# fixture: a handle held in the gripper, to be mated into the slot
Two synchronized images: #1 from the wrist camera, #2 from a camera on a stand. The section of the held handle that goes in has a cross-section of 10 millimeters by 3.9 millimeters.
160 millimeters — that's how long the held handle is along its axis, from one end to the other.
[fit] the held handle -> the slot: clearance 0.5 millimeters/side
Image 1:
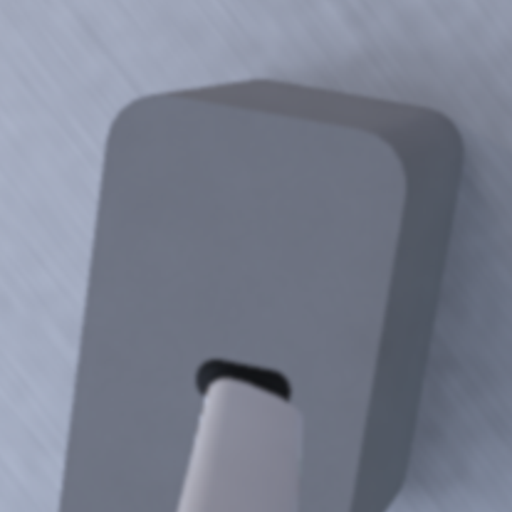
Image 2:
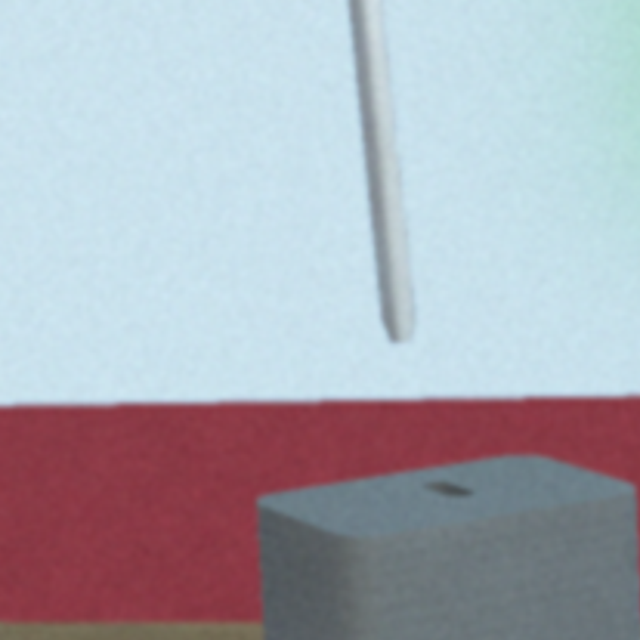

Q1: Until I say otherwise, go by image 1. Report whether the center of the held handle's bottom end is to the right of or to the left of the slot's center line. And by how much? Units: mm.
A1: 6.6 mm right
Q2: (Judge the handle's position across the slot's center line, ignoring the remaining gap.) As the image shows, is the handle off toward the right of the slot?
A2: Yes
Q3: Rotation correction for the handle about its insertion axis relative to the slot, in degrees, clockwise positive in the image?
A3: -14
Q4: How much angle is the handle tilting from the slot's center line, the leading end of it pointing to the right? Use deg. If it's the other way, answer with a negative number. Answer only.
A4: -10
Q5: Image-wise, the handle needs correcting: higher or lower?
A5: Lower
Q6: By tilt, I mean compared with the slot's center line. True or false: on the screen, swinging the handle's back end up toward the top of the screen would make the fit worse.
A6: False
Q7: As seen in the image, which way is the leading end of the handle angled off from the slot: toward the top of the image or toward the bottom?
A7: top
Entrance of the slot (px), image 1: (243, 385)
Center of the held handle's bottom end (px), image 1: (256, 400)
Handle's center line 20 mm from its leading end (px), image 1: (248, 455)
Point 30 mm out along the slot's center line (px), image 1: (177, 436)
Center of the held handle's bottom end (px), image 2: (401, 342)
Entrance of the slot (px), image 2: (448, 489)
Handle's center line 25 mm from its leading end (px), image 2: (385, 189)
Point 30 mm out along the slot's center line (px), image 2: (439, 305)
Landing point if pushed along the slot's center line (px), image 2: (407, 485)
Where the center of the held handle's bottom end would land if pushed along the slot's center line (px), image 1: (301, 363)
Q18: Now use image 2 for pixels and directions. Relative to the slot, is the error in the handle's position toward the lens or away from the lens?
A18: Away from the lens
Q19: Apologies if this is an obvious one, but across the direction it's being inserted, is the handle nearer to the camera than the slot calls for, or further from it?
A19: further
